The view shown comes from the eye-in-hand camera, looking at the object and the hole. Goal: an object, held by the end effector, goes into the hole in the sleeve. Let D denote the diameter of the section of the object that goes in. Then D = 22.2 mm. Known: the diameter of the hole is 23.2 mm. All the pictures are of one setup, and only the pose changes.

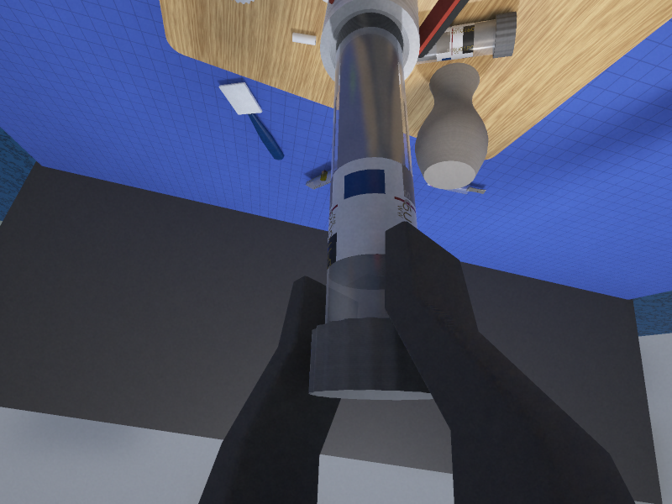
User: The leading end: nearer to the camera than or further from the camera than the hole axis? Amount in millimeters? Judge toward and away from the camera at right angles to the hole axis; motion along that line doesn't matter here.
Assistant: 0 mm
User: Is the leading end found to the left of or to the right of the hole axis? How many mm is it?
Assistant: 0 mm
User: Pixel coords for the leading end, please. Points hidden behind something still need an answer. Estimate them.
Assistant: (368, 58)
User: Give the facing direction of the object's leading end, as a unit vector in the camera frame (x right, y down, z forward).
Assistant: [0.03, -0.90, 0.44]

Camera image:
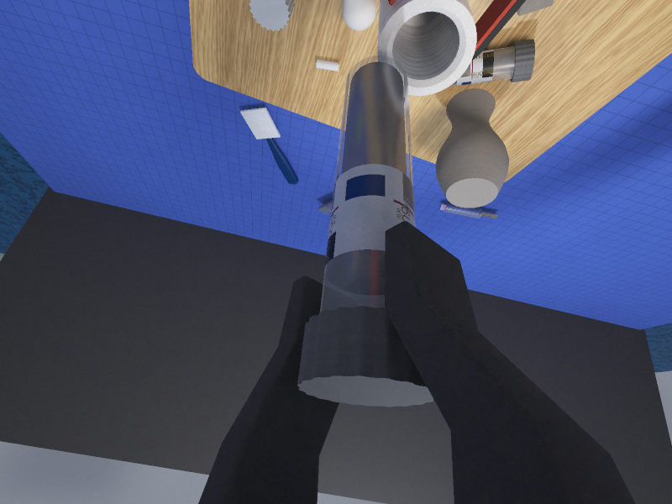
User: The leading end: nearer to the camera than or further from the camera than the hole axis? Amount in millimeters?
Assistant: Further, 5 mm
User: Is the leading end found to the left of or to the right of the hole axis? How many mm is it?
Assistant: Left, 18 mm
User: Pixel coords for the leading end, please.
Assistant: (376, 85)
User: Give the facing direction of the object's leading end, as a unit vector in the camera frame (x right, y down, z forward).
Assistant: [0.08, -0.84, 0.54]

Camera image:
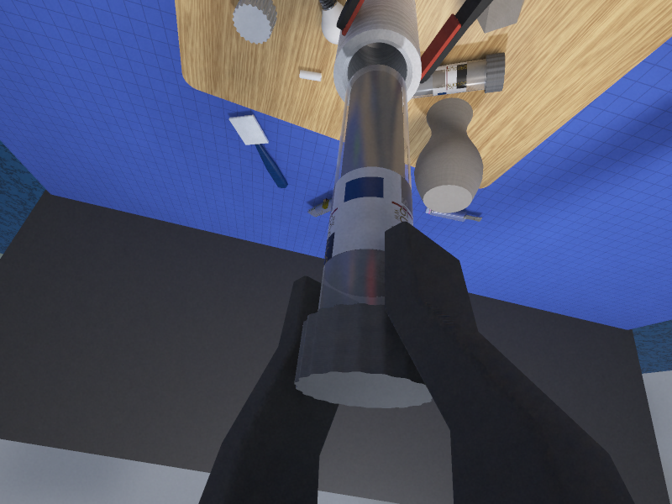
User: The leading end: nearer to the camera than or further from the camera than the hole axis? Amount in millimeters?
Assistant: 0 mm
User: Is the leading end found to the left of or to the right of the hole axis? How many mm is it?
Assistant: 0 mm
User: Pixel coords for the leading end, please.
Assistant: (376, 93)
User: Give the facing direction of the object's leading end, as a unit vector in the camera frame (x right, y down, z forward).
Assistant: [0.09, -0.82, 0.57]

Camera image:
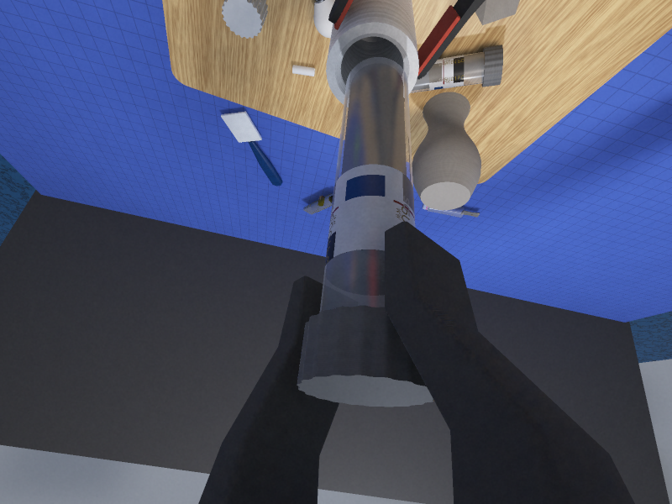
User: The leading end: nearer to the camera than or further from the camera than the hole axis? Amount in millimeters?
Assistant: Further, 2 mm
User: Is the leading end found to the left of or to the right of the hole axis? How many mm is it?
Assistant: Right, 2 mm
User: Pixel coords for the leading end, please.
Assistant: (376, 86)
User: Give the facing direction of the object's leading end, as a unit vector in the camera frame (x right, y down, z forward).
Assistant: [0.08, -0.84, 0.54]
